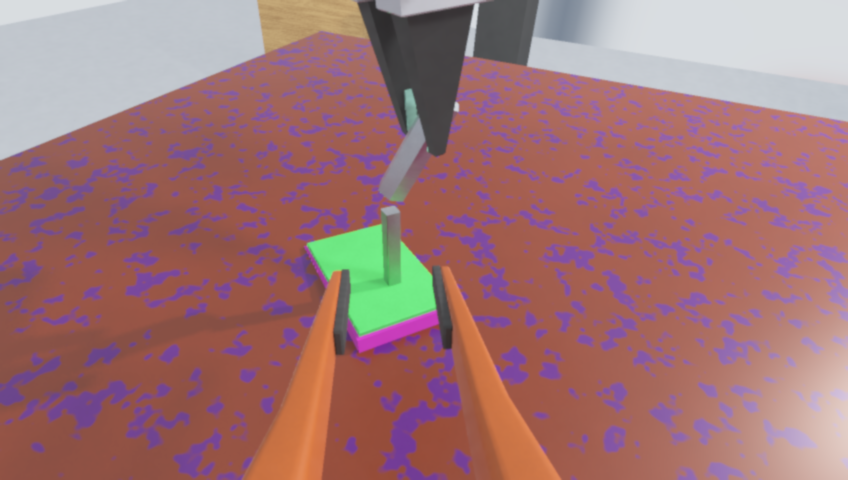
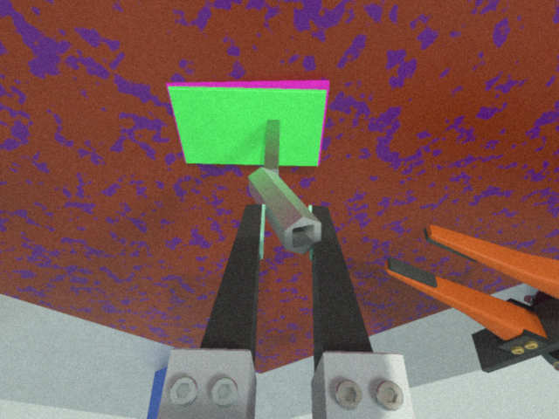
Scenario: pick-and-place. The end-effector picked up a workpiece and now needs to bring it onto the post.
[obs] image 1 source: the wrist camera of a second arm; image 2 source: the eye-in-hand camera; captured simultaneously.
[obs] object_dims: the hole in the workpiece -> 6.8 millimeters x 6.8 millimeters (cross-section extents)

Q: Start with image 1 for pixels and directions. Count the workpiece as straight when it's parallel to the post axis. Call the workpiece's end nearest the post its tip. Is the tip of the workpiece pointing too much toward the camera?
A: No
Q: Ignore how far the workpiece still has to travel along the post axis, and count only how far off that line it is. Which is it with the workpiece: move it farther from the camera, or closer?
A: Move it closer to the camera, 3.9 mm.
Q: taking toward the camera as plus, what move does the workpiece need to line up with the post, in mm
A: +3.9 mm
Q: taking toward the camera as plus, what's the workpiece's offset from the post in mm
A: -3.9 mm
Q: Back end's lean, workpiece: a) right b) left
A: a
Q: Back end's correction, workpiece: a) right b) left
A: b
